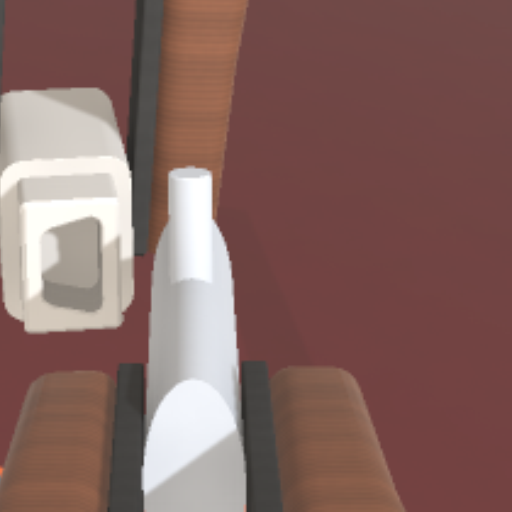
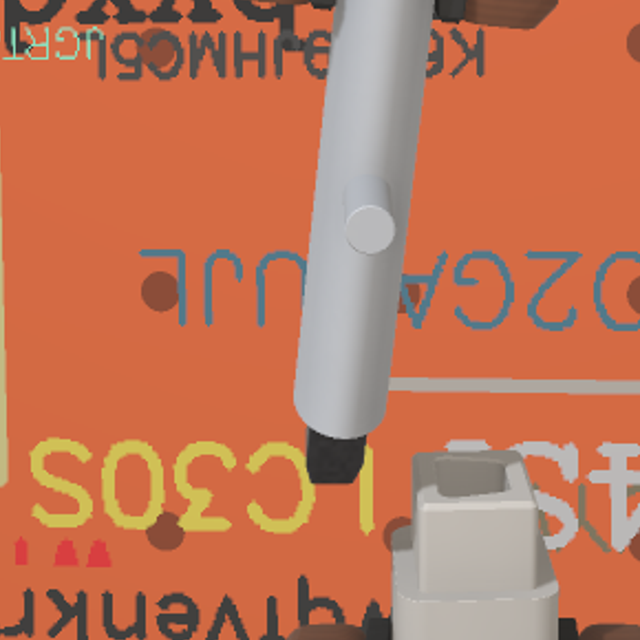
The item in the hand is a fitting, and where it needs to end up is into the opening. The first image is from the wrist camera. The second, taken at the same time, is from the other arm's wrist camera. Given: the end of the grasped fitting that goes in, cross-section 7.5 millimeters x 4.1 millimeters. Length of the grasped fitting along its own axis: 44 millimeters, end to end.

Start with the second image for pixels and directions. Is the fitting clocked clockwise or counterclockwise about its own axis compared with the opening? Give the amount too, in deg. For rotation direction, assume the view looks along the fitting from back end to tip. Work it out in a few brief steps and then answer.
Across its tip, its midline runs from (310, 467) to (353, 471)
Matched to the opening, that would run from (310, 468) to (353, 471)
So it's rolled about 0°
Answer: 0°
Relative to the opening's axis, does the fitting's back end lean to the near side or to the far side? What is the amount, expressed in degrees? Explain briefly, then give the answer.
If it were straight, the fitting would be seen about 71° from end-on
It's seen about 67° from end-on
Its back end leans 71 - 67 = 4° to the near side, so its tip points to the far side
Answer: near side, 4°
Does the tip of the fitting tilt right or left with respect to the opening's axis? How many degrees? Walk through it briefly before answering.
Tip at (332, 469)
30 mm back along its center line: (377, 59)
If it were straight, that would be at (326, 51)
The difference has a component of 51.8 px right
At about 14.74 px/mm, that's 51.8 / 14.74 = 3.5 mm
Its back end leans asin(3.5 / 30) = 7° that way, so its tip points left
Answer: left, 7°
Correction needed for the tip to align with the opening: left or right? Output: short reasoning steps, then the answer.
Tip at (332, 469), opening at (472, 475)
Gap along the axis ≈ 0.4 mm
Pushed straight in, it lands at (332, 475)
Its miss has a component of 140.4 px left
Scale that way ≈ 13.99 px/mm
Offset = 140.4 / 13.99 = 10.0 mm
Answer: right
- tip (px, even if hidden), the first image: (192, 270)
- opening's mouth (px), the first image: (72, 267)
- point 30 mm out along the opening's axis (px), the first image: (99, 428)
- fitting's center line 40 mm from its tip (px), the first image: (194, 460)
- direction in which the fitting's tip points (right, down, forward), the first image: [-0.01, -0.15, 0.99]
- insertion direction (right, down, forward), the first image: [-0.12, -0.22, 0.97]
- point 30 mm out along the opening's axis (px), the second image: (473, 58)
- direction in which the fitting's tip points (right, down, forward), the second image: [-0.12, 0.96, 0.26]
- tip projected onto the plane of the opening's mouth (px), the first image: (191, 268)
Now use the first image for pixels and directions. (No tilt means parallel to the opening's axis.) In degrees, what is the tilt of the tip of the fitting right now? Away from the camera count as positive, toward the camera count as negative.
+6°
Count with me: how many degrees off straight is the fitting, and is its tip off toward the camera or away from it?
6 degrees, away from the camera.
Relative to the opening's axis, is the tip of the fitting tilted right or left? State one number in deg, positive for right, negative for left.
6
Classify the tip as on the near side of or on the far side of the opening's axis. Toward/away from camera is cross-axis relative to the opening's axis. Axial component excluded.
far side
